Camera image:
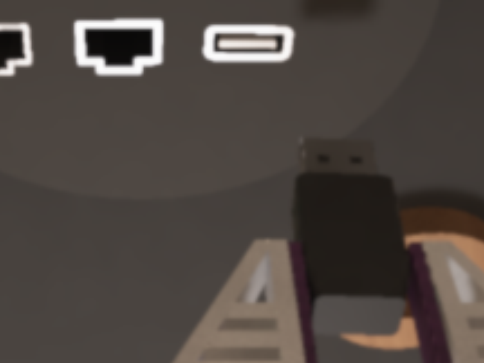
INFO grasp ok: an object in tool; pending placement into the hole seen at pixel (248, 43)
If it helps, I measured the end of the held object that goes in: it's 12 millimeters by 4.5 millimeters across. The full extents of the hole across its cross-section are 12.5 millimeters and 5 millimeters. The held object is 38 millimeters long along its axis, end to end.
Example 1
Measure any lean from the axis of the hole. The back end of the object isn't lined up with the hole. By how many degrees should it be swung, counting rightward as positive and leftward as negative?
+2°
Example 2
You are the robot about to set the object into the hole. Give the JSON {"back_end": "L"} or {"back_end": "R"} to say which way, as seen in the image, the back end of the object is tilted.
{"back_end": "L"}
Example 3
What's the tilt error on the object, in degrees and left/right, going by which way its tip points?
2° right
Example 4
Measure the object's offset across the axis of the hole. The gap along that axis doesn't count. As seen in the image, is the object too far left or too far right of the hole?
Too far right
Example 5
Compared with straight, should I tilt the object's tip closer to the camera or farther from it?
Closer to the camera.
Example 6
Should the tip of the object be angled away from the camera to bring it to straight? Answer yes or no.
no
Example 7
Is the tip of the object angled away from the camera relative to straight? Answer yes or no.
yes
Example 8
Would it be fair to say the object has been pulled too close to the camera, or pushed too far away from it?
pushed
